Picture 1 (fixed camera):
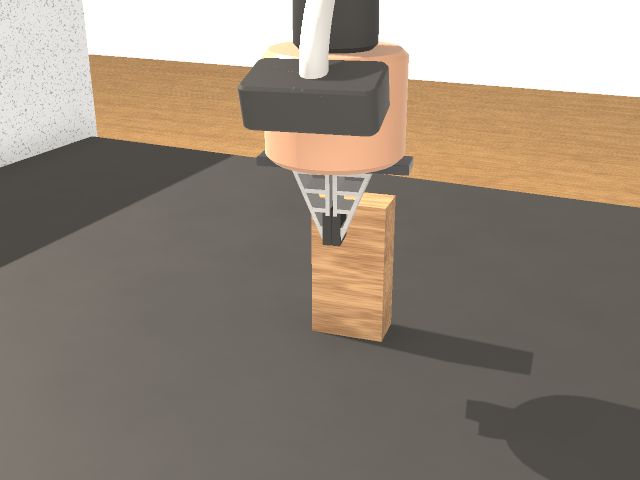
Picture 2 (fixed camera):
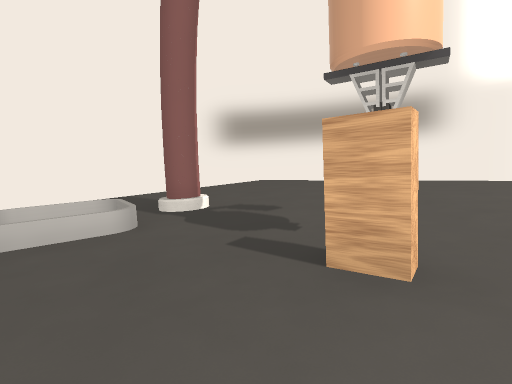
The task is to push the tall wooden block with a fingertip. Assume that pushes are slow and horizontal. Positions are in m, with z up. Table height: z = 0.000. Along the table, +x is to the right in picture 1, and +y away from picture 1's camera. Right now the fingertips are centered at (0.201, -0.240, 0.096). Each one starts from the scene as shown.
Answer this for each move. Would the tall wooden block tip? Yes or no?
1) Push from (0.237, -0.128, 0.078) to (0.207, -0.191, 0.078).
Yes
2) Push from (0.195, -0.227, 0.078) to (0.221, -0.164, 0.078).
Yes
